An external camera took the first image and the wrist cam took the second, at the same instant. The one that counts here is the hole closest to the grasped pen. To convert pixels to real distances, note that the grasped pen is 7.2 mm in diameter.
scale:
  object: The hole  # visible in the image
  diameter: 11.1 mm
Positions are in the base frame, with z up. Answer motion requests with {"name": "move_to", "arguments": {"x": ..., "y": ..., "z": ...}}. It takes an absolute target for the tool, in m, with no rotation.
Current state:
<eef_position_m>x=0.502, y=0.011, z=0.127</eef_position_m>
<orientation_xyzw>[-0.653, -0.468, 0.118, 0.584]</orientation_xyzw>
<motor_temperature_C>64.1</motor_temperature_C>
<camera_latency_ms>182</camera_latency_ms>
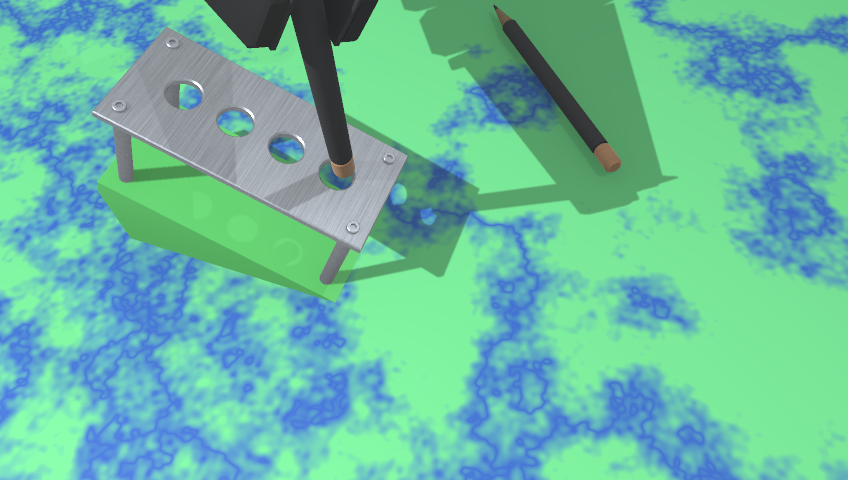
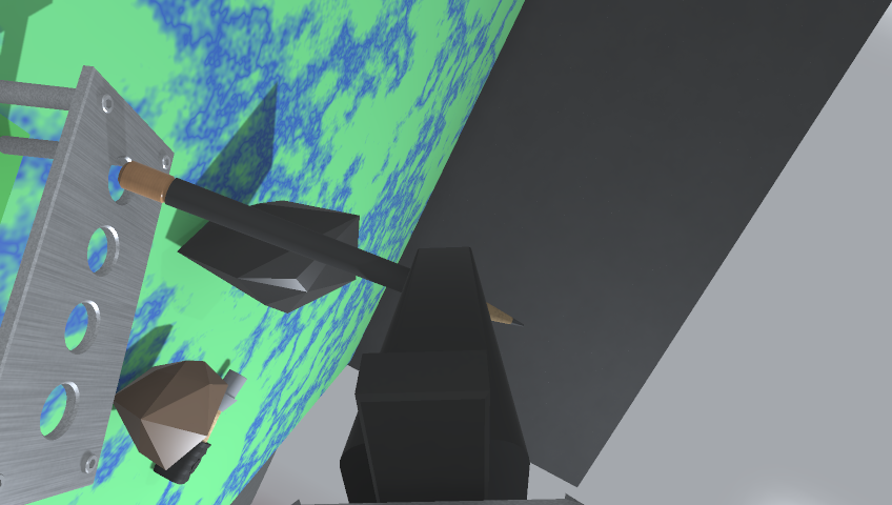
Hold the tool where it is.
{"name": "move_to", "arguments": {"x": 0.502, "y": 0.011, "z": 0.127}}
